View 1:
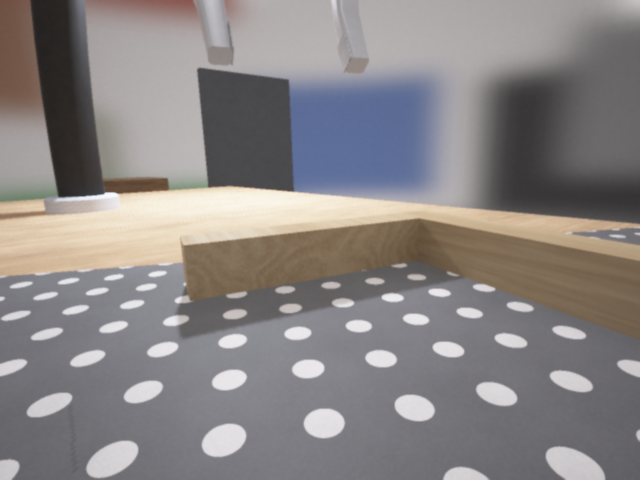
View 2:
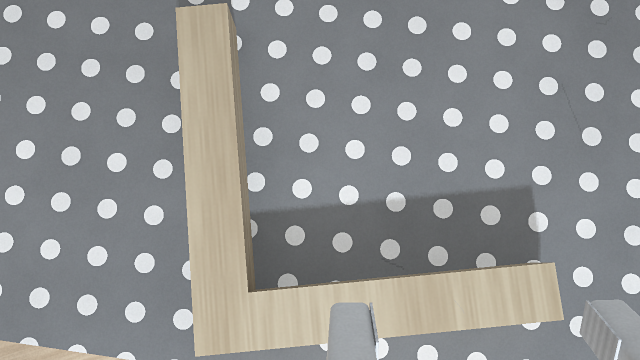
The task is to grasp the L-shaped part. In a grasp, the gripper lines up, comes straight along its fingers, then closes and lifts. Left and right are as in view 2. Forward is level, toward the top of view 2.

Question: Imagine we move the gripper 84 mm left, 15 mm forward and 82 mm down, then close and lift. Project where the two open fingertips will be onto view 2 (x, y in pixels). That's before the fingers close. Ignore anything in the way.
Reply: (151, 260) and (281, 259)

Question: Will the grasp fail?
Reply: No.
